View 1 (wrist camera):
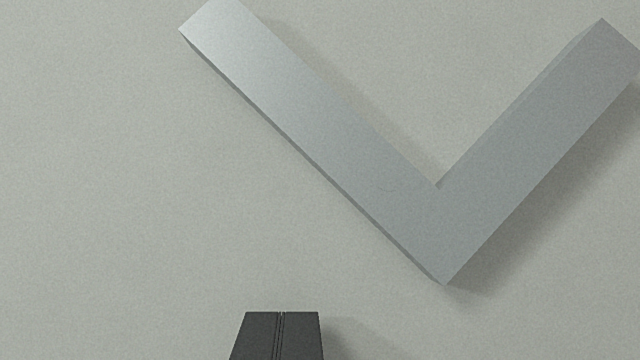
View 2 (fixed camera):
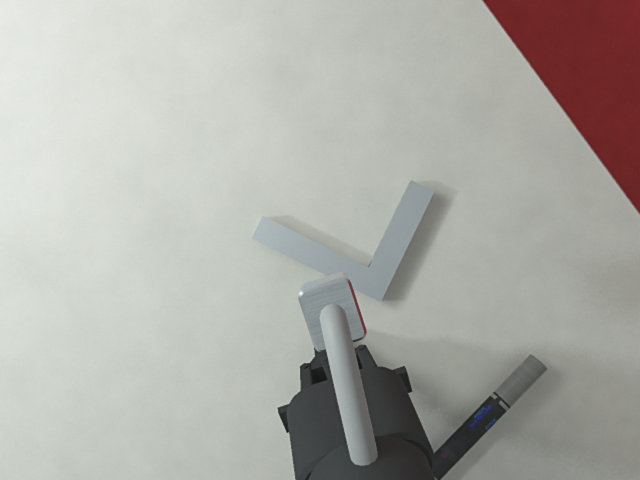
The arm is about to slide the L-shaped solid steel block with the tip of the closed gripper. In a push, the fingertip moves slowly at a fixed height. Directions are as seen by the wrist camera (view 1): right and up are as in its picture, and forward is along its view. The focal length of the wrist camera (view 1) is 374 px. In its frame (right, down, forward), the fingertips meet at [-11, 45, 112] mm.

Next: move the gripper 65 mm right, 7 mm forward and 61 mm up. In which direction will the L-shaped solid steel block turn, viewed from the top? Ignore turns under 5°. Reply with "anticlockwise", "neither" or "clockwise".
anticlockwise

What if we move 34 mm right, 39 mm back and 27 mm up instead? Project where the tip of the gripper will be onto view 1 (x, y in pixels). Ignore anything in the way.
[436, 269]
